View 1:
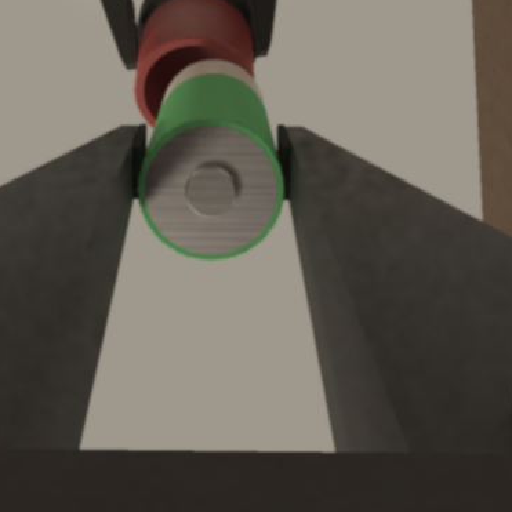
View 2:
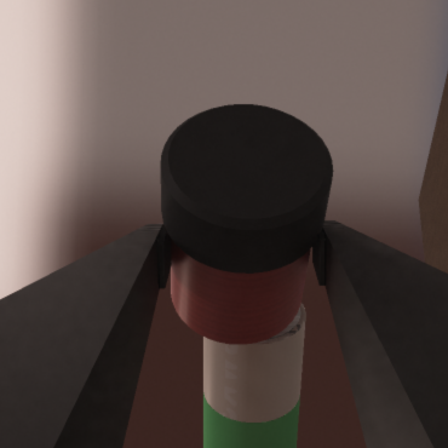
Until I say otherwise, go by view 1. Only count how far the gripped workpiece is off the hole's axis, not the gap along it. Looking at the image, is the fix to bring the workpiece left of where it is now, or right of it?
The fix is to bring it left.
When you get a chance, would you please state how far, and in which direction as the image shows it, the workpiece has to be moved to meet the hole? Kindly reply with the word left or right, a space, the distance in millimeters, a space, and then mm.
left 4.1 mm
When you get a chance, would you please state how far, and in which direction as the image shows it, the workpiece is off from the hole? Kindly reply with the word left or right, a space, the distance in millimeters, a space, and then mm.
right 4.1 mm
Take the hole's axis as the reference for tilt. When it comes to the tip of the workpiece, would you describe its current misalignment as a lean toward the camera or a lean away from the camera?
Away
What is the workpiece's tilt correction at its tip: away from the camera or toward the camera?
The tip needs 18.8° toward the camera.
